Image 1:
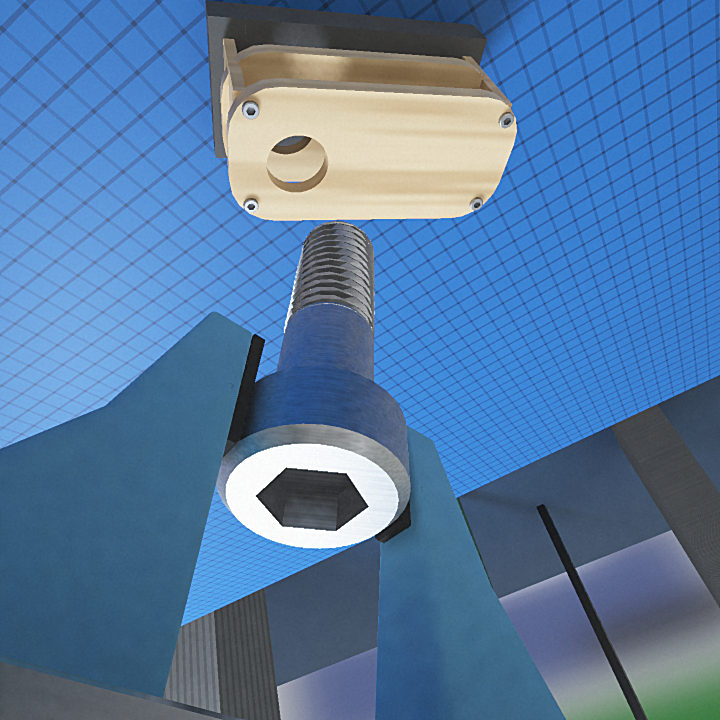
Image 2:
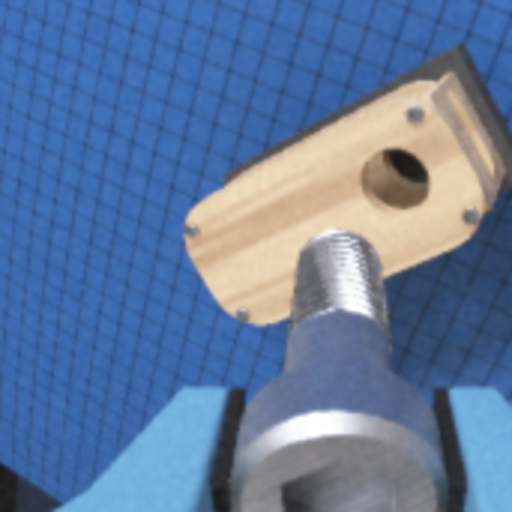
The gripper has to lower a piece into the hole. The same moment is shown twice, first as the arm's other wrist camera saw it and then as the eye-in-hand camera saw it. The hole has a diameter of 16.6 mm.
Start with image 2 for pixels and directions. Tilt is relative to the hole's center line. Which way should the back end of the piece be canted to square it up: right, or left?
It should be canted left.
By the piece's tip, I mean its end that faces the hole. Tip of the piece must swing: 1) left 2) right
2
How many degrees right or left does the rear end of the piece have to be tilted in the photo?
18.4° left.
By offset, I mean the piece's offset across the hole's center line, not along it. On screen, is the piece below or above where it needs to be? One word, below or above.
below
